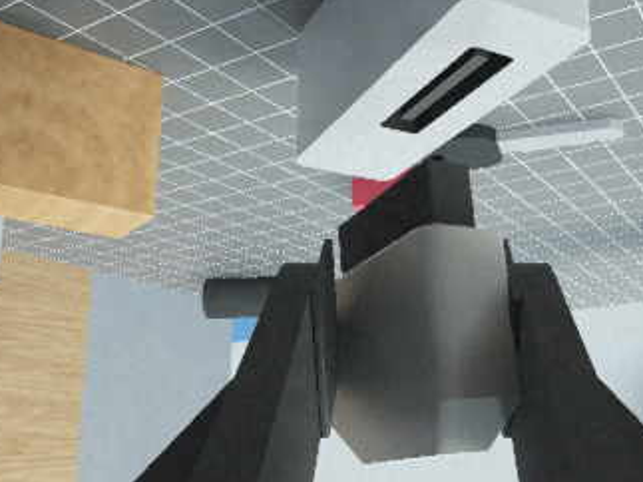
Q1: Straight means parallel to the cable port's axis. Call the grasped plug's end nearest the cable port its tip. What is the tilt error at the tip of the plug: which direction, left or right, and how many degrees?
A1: Left, 5°
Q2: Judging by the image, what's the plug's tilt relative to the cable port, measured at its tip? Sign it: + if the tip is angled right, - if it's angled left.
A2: -5°
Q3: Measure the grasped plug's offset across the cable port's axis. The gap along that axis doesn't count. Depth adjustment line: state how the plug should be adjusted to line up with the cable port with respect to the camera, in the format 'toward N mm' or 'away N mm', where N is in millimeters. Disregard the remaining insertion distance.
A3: away 2 mm
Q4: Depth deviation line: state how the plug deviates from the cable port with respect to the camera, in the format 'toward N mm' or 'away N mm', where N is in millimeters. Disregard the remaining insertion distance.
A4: toward 2 mm
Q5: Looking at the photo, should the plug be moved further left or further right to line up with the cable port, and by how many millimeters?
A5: Further right, 7 mm
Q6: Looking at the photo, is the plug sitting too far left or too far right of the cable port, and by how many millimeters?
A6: Too far left, 7 mm
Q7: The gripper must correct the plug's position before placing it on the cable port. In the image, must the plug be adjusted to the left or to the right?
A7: To the right
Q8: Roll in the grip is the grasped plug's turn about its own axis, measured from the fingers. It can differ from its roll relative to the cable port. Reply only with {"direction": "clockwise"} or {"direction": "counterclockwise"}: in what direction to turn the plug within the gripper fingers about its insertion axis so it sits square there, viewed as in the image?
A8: {"direction": "counterclockwise"}
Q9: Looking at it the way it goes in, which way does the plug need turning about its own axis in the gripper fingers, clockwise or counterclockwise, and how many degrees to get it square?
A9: 30° counterclockwise
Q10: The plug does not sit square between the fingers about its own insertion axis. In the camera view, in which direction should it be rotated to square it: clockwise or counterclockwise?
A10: Counterclockwise
